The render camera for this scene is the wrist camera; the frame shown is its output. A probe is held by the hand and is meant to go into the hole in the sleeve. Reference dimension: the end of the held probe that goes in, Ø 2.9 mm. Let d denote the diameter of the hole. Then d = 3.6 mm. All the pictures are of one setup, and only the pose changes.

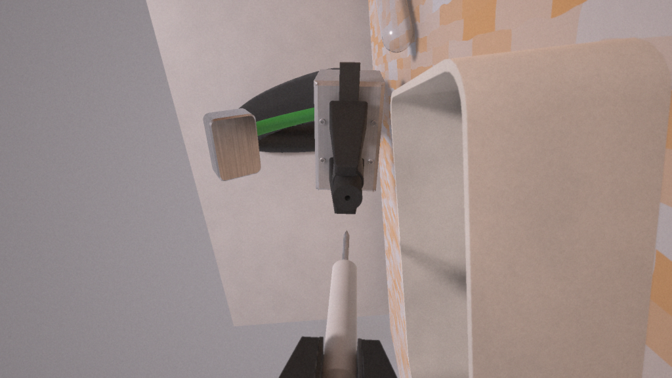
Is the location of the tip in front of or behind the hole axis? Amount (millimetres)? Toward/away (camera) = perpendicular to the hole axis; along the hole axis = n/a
Behind, 2.3 mm
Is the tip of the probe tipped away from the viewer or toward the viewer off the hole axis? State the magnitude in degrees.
Away, 1°
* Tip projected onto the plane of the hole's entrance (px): [347, 201]
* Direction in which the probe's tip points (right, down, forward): [0.06, -0.47, 0.88]

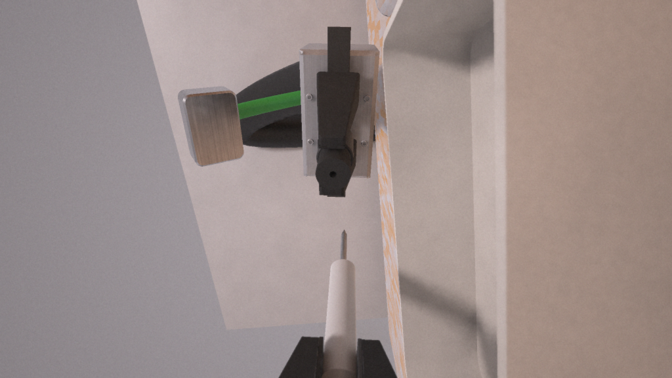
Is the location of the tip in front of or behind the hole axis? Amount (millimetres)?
Behind, 26.5 mm
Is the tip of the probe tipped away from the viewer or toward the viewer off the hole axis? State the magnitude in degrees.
0°
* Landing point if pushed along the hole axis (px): [344, 220]
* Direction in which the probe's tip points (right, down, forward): [0.04, -0.47, 0.88]

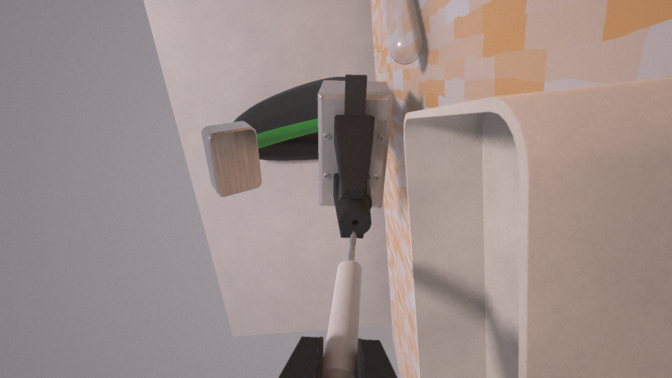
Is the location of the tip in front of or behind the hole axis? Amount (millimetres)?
In front, 2.6 mm
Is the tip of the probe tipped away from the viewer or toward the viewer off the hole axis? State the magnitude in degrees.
Away, 1°
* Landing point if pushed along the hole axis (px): [353, 218]
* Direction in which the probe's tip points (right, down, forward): [0.11, -0.46, 0.88]

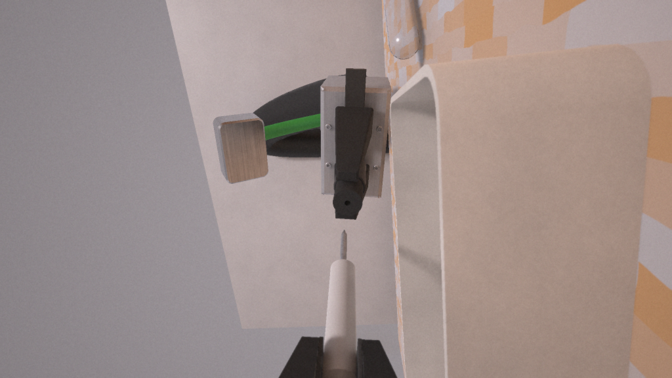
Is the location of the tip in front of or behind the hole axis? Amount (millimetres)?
In front, 0.3 mm
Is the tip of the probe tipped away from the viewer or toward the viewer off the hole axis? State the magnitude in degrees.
0°
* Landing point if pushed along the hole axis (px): [347, 202]
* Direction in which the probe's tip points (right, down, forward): [0.04, -0.47, 0.88]

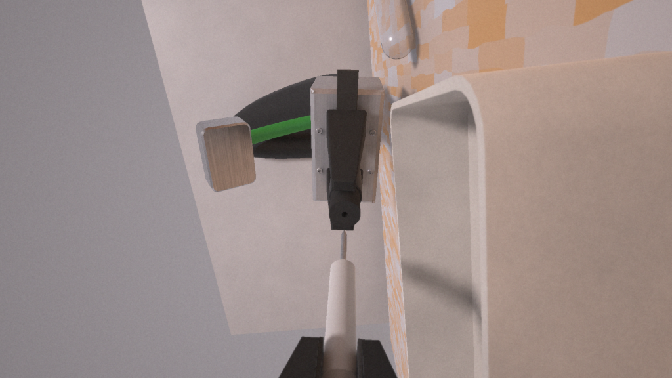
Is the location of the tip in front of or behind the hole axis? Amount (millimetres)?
0.0 mm
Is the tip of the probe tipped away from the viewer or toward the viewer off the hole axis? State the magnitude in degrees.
0°
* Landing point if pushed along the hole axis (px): [344, 214]
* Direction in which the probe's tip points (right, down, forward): [0.04, -0.47, 0.88]

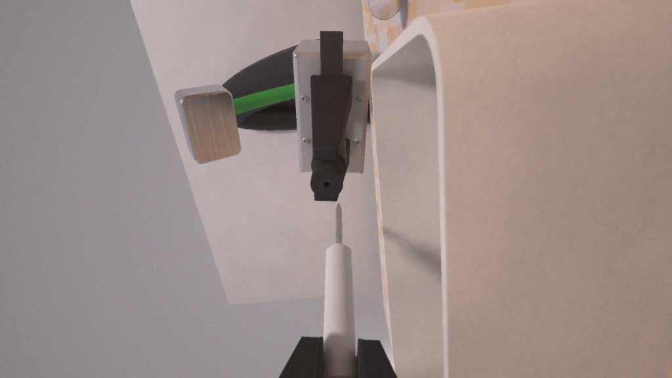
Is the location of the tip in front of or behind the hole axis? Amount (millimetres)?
In front, 1.9 mm
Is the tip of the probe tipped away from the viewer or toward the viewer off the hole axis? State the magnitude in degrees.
Toward, 9°
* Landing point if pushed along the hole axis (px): [339, 182]
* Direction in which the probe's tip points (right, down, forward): [0.00, -0.68, 0.73]
